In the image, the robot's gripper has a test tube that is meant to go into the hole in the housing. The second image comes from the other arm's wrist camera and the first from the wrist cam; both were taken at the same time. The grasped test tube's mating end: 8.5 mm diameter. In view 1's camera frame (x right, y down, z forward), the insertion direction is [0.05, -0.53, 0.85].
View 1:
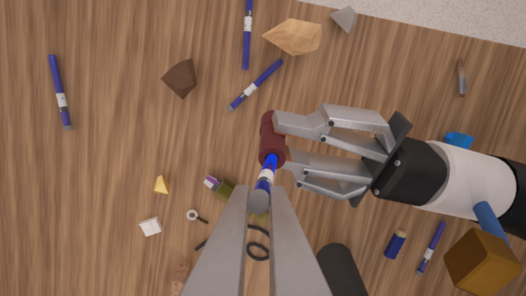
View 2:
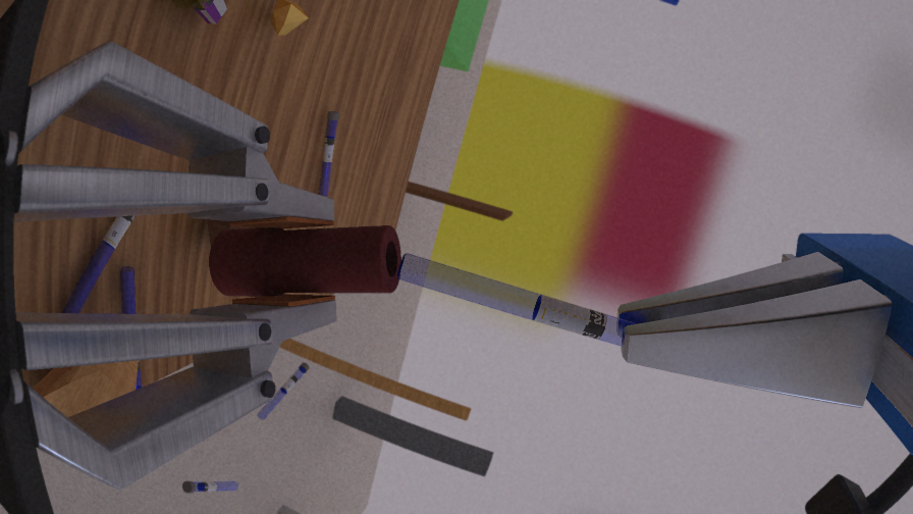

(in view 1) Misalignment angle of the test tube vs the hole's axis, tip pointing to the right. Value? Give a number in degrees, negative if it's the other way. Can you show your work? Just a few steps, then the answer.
Tip at [272, 158]
50 mm back along its center line: [265, 178]
If it were straight, that would be at [270, 205]
The difference has a component of 5.3 px to the left
At about 1.69 px/mm, that's 5.3 / 1.69 = 3.1 mm
Its rear end leans asin(3.1 / 50) = 4° that way, so its tip points to the right
Answer: 4

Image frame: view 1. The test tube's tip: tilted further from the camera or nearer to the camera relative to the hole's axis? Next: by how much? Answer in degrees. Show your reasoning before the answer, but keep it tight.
Tip at [272, 158]
50 mm back along its center line: [265, 178]
If it were straight, that would be at [270, 205]
The difference has a component of 22.9 px nearer to the camera
At about 1.3 px/mm, that's 22.9 / 1.3 = 17.6 mm
Its rear end leans asin(17.6 / 50) = 21° that way, so its tip points further from the camera
Answer: 21° further

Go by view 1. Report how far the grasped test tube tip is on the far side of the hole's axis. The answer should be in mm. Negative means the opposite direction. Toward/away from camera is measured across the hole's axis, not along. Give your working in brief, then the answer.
View 1: tip at [272, 158], hole at [272, 159]
View 2: tip at [401, 265], hole at [391, 259]
Let g be the gap along the axis, d the offset away from view 1's camera, and s the offset to the right in view 1
s ≈ 0.0 mm
In view 1 it looks -0.2 mm out along the axis: 0.56 g + 0.83 d = -0.2
In view 2 it looks 2.8 mm out along the axis: 0.95 g - 0.1 d - 0.3 s = 2.8
Solving: g = 2.7 mm, d = -2.1 mm
Answer: -2.1

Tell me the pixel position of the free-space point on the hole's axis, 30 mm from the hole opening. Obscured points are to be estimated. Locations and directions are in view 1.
[271, 184]

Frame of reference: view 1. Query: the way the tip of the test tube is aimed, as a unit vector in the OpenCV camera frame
[0.10, -0.19, 0.98]

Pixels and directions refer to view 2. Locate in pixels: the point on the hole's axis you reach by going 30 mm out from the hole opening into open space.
[489, 257]

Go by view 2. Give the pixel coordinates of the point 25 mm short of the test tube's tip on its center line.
[478, 289]

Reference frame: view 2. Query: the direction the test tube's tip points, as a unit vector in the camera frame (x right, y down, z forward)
[-0.96, -0.30, 0.00]

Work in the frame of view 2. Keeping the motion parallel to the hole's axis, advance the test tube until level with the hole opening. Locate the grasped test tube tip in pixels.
[392, 265]

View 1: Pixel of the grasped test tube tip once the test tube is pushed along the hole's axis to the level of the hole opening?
[272, 156]
